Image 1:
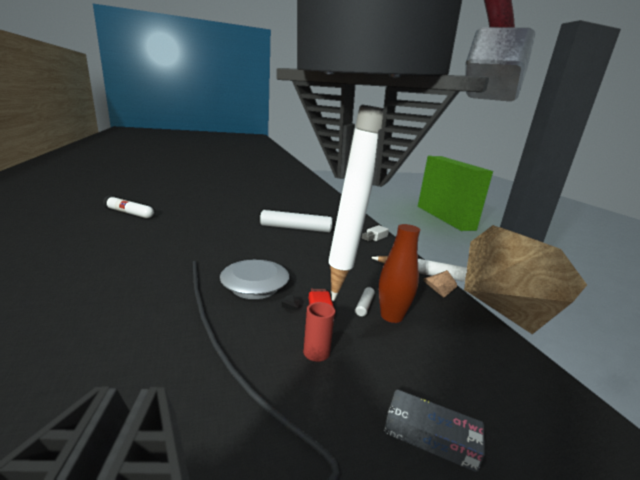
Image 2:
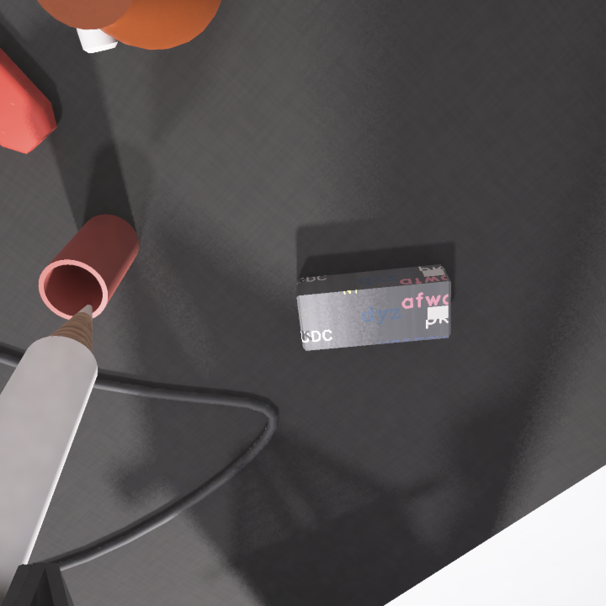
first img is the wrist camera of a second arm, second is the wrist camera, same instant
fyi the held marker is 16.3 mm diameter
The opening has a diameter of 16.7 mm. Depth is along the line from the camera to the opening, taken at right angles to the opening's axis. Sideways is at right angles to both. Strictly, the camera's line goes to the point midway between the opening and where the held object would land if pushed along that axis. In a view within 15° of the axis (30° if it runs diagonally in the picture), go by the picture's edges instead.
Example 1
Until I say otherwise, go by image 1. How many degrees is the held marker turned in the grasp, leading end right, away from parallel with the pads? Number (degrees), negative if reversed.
-5
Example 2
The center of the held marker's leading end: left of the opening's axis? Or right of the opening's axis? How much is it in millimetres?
right, 7.7 mm
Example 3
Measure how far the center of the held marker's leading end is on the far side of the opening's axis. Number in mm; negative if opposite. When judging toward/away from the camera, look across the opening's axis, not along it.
-2.8
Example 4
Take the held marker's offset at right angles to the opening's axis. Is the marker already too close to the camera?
Yes
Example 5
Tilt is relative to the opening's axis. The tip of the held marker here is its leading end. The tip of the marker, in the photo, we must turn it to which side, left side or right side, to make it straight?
right
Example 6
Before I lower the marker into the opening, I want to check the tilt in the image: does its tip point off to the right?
No
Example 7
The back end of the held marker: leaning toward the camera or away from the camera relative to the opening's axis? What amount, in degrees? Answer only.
toward, 2°
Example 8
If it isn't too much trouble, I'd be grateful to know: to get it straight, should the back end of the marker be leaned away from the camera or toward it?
Away
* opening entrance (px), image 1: (320, 309)
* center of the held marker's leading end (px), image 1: (333, 299)
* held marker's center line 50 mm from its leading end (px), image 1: (347, 233)
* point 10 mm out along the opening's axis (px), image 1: (322, 297)
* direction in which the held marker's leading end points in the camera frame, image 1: [-0.16, 0.89, 0.42]
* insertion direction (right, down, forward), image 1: [-0.08, 0.92, 0.38]
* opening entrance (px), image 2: (73, 291)
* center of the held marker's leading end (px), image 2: (89, 307)
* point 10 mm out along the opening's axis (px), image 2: (60, 307)
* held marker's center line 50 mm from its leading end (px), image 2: (31, 428)
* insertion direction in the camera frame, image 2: [0.02, -0.47, 0.88]
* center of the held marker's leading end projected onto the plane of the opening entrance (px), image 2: (101, 288)
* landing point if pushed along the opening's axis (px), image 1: (331, 313)
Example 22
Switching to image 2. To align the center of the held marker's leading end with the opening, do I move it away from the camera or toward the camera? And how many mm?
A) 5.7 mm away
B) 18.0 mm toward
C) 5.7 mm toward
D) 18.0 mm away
A
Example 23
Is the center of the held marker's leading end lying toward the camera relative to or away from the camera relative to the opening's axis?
toward
